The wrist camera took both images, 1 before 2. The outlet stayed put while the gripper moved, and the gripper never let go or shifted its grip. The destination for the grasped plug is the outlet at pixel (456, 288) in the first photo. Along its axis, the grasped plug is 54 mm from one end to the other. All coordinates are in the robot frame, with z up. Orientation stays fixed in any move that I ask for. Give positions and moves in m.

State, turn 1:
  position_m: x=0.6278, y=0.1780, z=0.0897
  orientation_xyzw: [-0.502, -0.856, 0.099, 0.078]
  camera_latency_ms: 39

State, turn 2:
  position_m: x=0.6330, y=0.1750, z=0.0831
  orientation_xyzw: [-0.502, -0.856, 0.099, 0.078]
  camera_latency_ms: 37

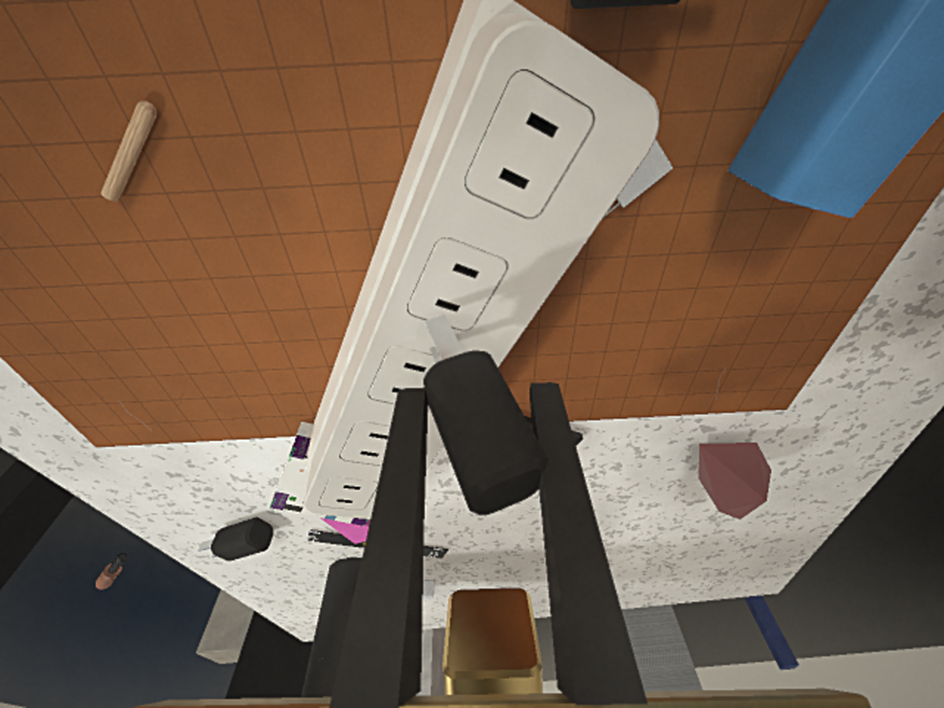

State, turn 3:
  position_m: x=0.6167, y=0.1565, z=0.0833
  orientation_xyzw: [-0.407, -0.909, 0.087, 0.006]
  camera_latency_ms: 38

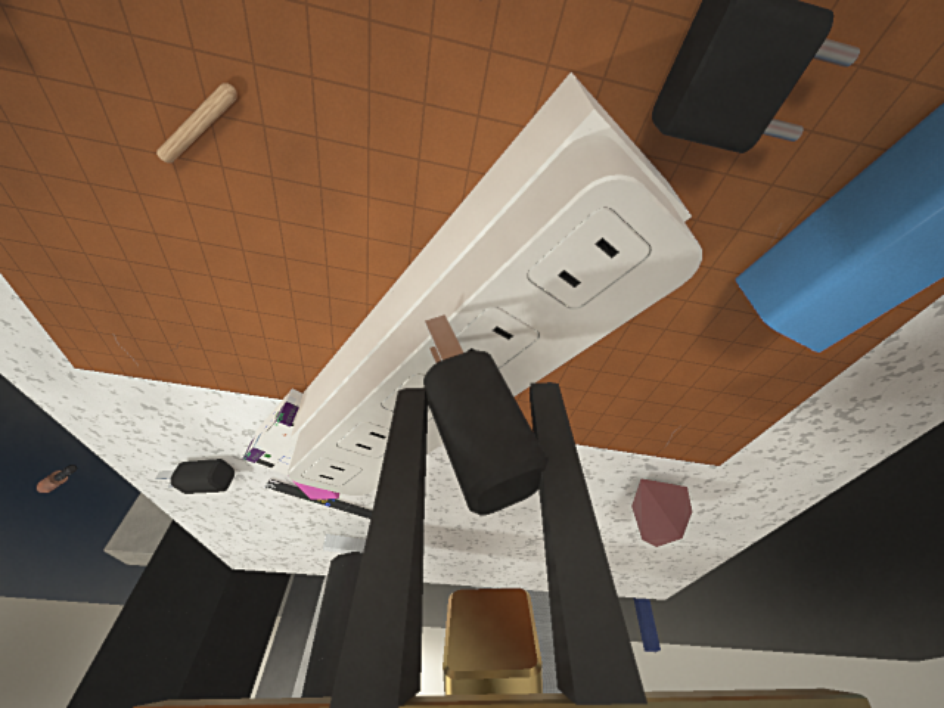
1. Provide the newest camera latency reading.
38 ms

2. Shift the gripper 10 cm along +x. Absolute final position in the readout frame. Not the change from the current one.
x=0.7167, y=0.1565, z=0.0833

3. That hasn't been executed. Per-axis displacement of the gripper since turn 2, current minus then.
x=-0.0163, y=-0.0185, z=0.0002

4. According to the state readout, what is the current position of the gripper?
x=0.6167, y=0.1565, z=0.0833
